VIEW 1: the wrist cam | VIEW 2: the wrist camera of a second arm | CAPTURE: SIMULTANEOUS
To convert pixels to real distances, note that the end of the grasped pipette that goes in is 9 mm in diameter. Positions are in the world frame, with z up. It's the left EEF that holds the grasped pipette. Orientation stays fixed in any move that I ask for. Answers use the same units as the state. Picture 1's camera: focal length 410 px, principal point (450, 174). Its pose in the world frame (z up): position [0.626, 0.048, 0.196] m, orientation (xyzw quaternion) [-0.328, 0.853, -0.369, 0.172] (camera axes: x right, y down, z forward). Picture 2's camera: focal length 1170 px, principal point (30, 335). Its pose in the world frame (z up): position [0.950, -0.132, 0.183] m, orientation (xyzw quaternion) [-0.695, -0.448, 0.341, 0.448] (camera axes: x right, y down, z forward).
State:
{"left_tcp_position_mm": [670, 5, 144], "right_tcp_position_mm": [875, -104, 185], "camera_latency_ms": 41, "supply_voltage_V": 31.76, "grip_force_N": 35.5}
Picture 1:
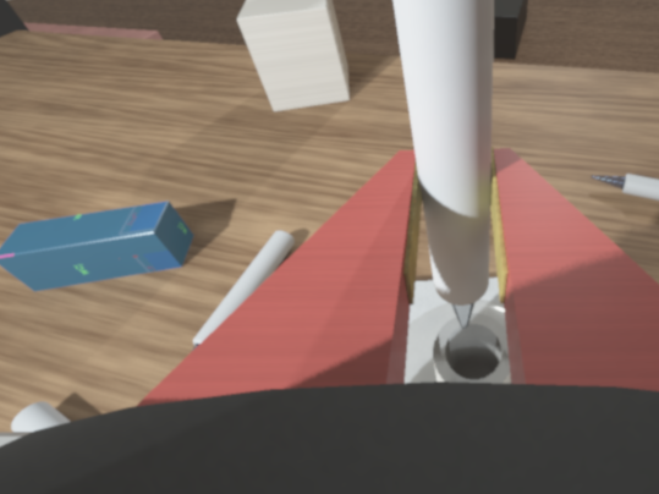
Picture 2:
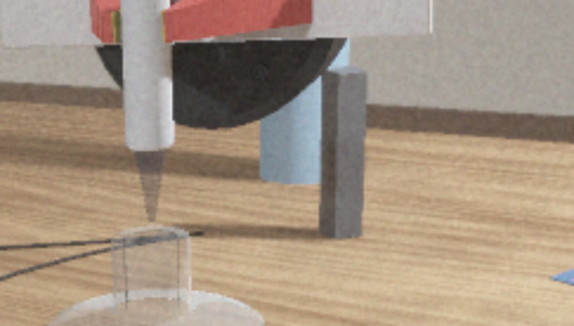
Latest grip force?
35.5 N
